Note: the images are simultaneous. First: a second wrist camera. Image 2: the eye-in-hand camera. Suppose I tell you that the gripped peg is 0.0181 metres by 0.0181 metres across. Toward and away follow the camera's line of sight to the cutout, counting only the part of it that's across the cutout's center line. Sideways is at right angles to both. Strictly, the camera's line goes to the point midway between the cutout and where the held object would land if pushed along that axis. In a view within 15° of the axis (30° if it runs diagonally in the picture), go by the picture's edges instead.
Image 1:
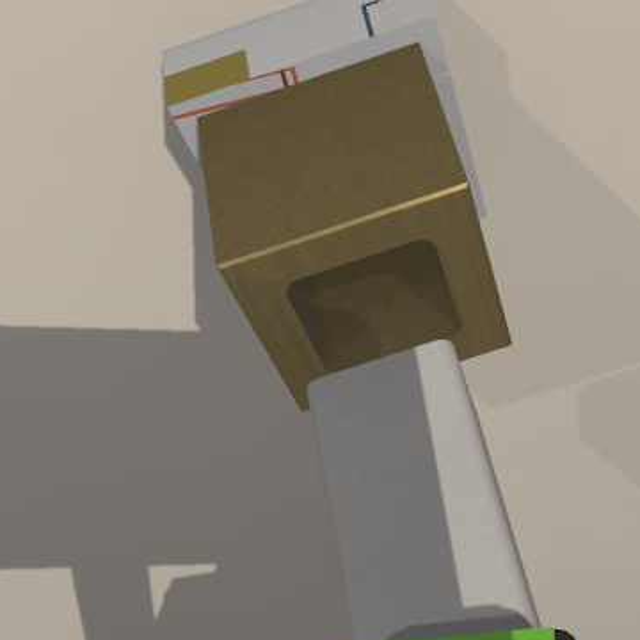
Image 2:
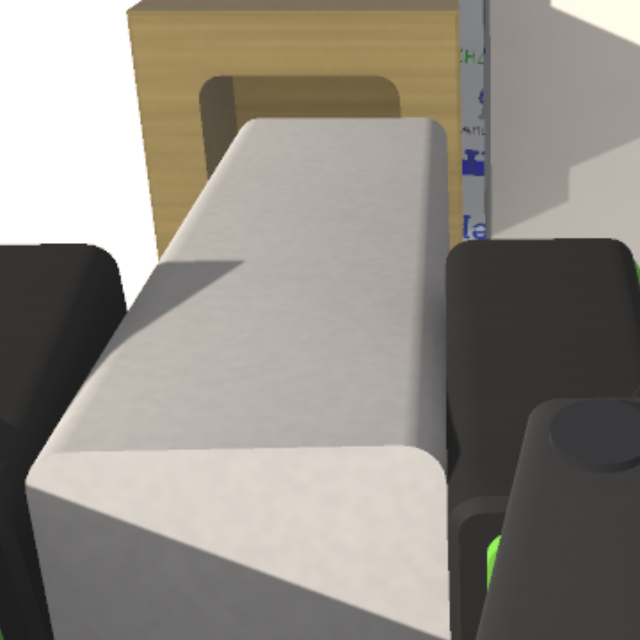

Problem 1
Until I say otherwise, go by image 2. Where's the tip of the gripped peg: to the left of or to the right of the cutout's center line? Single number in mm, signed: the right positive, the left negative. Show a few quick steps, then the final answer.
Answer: Tip at [348, 219], cutout at [305, 174]
Gap along the axis ≈ 11.1 mm
Pushed straight in, it lands at [356, 185]
Its miss has a component of 51.5 px to the right
Scale that way ≈ 10.52 px/mm
Offset = 51.5 / 10.52 = 4.9 mm
Answer: 4.9
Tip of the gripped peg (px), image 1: [395, 403]
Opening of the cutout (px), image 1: [377, 310]
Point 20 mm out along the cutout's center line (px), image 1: [408, 437]
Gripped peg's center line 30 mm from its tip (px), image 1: [449, 622]
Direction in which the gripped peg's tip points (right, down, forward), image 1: [-0.21, -0.78, 0.59]
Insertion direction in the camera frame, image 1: [-0.21, -0.78, 0.59]
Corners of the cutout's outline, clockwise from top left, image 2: [196, 75], [399, 75], [406, 265], [217, 267]
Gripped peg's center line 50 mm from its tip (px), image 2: [284, 491]
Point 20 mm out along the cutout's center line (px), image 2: [281, 238]
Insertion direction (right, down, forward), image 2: [-0.06, -0.44, 0.89]
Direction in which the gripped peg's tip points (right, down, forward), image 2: [-0.06, -0.44, 0.89]
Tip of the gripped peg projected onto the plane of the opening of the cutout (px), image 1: [379, 336]
